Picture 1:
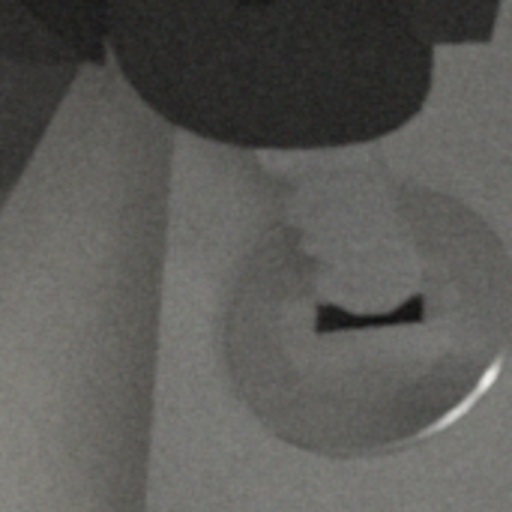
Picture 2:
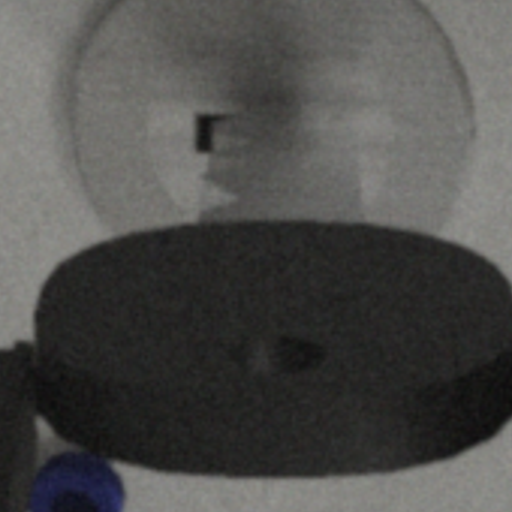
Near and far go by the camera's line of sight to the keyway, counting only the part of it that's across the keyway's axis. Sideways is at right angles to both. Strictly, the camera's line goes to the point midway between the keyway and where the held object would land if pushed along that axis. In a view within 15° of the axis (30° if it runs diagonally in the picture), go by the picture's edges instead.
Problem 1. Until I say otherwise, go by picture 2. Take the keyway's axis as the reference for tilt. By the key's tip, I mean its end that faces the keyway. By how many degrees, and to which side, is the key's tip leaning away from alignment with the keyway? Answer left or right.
3 degrees, left
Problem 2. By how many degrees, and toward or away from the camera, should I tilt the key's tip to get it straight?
11 degrees, toward the camera.
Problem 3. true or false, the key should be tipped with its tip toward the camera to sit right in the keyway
true
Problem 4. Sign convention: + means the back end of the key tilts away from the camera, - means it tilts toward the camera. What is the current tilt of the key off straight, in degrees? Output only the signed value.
-11
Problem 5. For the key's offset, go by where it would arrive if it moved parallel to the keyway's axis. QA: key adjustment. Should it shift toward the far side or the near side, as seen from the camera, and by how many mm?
Far side, 1 mm
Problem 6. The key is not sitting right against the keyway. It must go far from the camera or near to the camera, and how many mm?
Far from the camera, by 1 mm.
